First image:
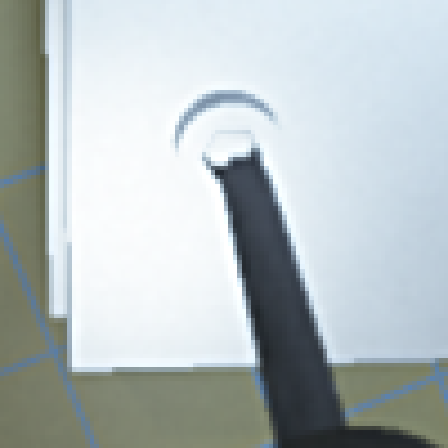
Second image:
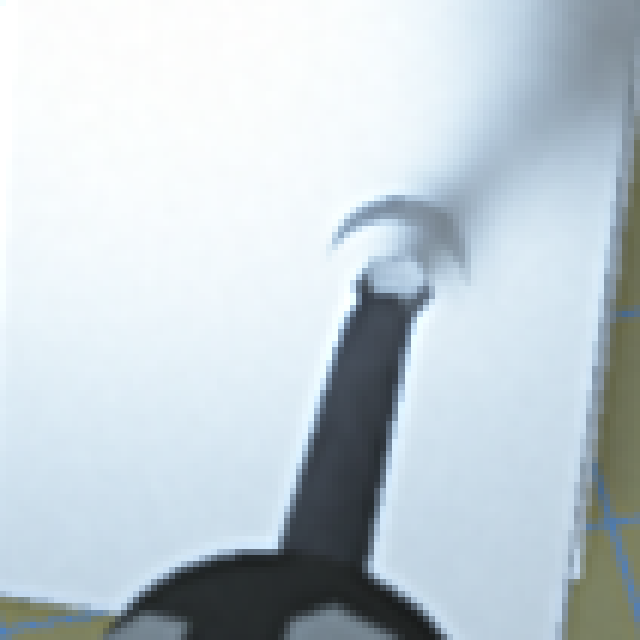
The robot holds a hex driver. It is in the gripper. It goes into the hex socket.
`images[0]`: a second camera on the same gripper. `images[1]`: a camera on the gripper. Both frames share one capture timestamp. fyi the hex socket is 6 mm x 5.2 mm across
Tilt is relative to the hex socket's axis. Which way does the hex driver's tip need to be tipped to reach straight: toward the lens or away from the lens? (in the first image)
Away from the lens, by 4°.

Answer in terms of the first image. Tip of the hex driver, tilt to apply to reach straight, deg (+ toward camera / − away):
-4°

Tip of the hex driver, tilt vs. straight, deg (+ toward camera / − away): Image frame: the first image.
4°
